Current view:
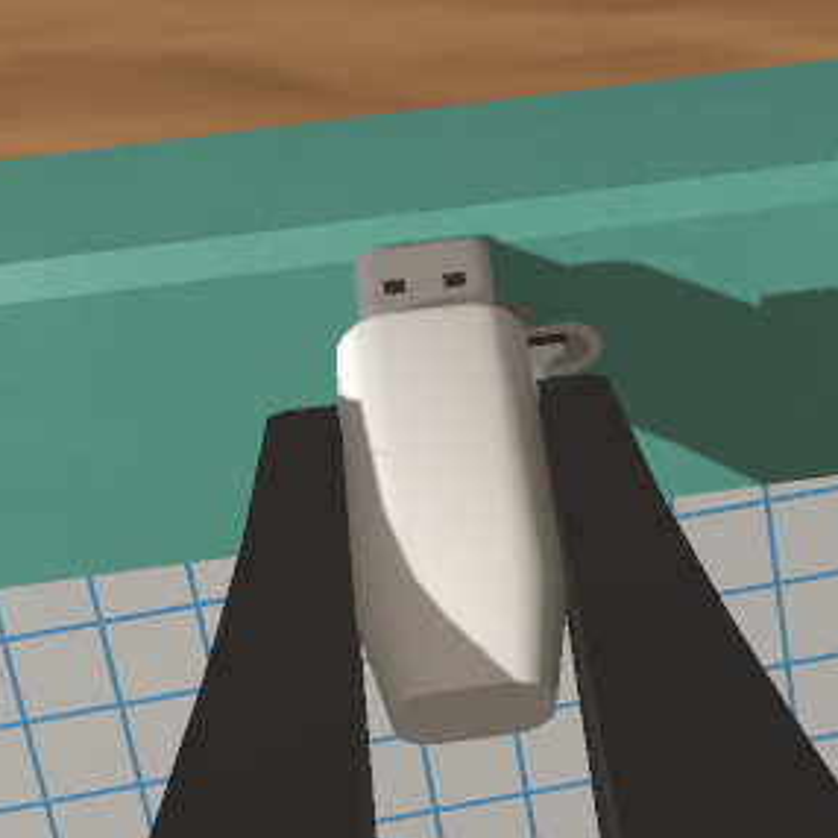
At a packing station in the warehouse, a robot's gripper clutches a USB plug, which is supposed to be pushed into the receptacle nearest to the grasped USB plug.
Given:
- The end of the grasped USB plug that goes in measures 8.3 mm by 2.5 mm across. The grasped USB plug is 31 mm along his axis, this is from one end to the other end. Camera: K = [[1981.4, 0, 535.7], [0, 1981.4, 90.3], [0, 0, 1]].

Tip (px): [420, 254]
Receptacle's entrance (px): [519, 354]
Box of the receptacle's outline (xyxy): [451, 332, 586, 375]
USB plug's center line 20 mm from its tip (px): [453, 533]
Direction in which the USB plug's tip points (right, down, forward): [-0.13, -0.71, 0.69]
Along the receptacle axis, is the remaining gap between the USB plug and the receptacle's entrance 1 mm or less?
Yes
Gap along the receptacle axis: 0 mm
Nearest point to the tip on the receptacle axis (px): [519, 356]
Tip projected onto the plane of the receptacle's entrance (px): [420, 251]
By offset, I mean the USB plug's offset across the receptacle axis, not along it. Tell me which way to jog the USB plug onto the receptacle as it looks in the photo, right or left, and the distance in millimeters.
Right, 5 millimeters
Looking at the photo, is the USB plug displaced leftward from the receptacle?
Yes
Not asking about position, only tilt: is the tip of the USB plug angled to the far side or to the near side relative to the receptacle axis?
Near side
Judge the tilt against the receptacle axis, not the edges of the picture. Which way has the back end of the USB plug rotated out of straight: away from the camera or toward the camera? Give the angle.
Away from the camera, 3°
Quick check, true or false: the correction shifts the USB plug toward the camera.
False
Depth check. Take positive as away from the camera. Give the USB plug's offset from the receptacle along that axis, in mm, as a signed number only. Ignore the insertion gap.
-11
